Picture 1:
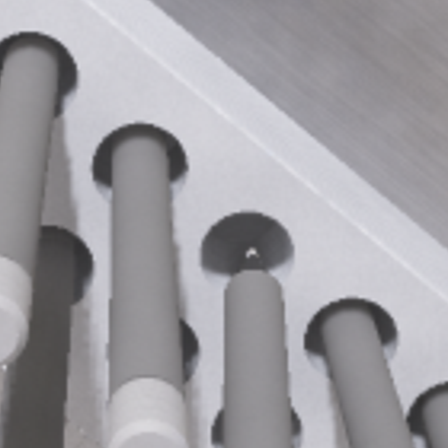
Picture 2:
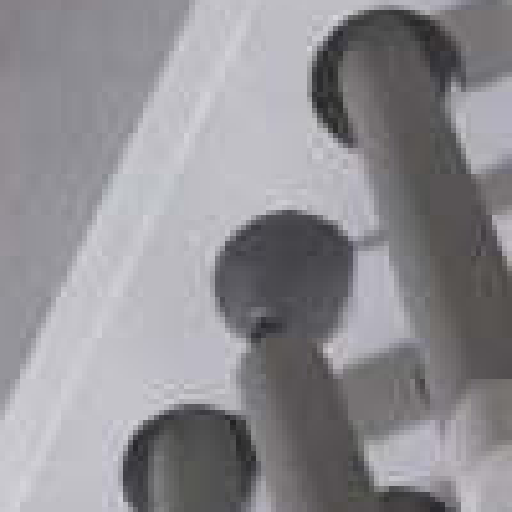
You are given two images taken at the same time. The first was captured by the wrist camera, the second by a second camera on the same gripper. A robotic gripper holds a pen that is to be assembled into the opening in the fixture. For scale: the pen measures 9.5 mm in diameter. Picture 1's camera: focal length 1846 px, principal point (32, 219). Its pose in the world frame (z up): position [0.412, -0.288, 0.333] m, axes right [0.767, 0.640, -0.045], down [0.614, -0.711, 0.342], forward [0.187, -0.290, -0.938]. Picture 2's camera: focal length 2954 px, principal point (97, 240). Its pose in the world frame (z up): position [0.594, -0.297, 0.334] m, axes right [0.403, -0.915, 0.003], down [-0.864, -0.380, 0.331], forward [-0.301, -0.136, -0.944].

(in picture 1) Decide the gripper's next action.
Swing the pen's back end 3.6° right and 3.0° toward the camera, pivoting on its leading end. Shift the pen 3 mm away from the camera. Then slide it straight in.
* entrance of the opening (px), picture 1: (247, 255)
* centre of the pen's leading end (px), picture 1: (252, 251)
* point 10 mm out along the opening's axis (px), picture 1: (250, 277)
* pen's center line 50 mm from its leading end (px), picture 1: (256, 397)
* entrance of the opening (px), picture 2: (288, 282)
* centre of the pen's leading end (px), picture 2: (260, 311)
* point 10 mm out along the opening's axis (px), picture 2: (294, 315)
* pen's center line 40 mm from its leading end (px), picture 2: (317, 477)
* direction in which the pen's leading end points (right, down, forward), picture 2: [-0.08, -0.36, 0.93]
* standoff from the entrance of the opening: 7 mm
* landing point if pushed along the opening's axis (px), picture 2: (256, 288)
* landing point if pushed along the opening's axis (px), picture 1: (249, 237)
